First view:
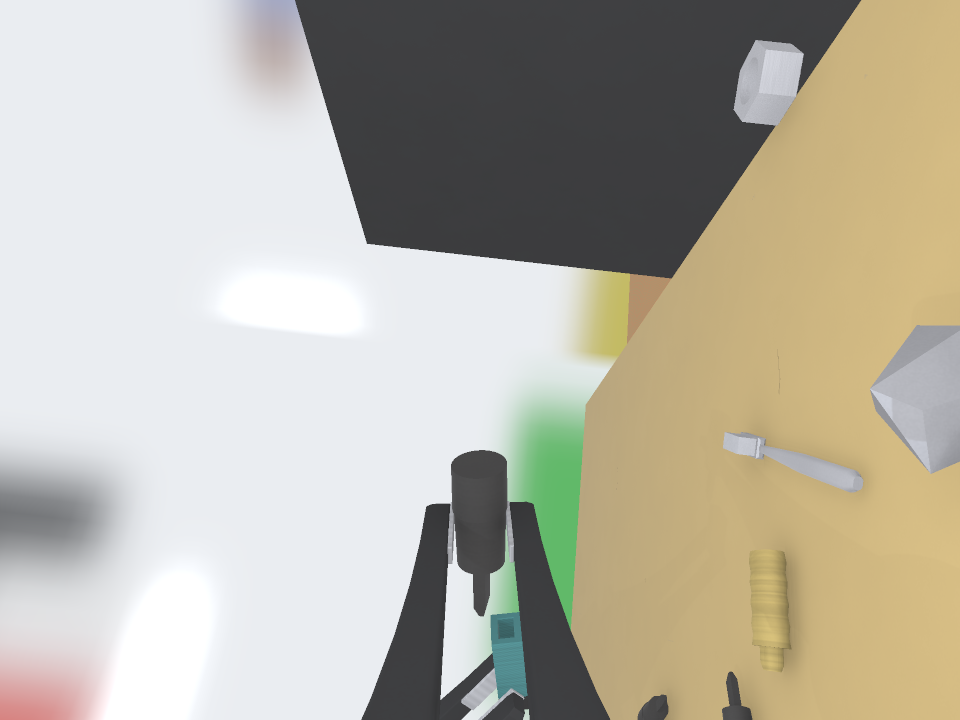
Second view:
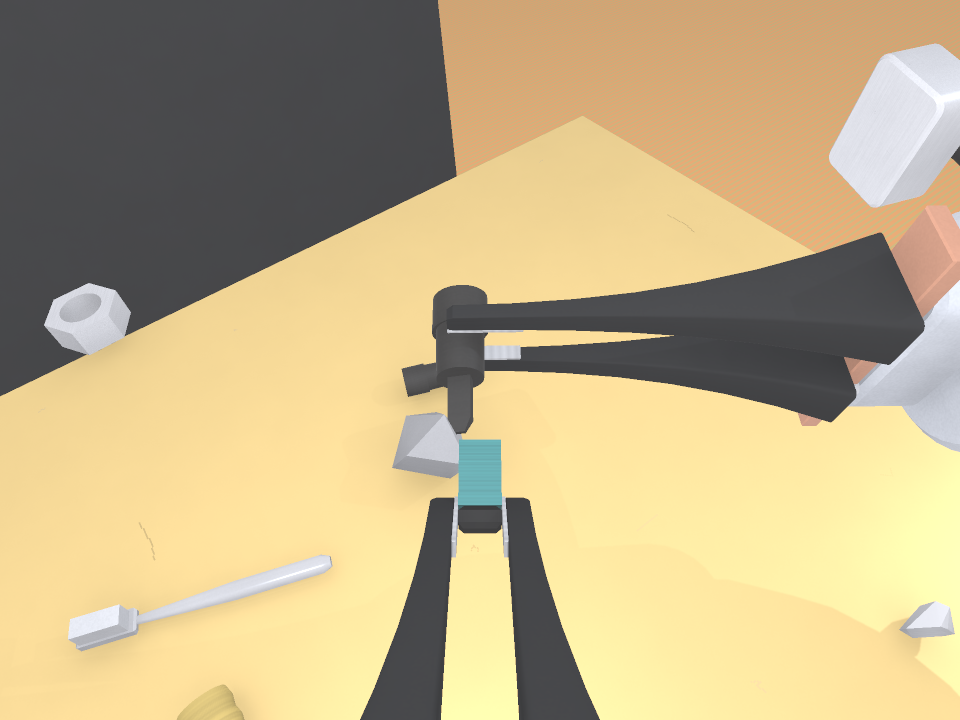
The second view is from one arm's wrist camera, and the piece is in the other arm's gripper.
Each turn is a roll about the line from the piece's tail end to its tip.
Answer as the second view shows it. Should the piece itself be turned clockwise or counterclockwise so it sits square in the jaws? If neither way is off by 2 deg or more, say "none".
clockwise
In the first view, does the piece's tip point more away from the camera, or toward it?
away
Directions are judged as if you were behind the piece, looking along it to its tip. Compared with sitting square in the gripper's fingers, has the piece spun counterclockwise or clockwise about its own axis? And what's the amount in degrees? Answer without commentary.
12 deg clockwise
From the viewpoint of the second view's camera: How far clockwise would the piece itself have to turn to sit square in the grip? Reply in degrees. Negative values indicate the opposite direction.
+12
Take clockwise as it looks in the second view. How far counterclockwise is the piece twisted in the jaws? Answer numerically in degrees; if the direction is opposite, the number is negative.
+12
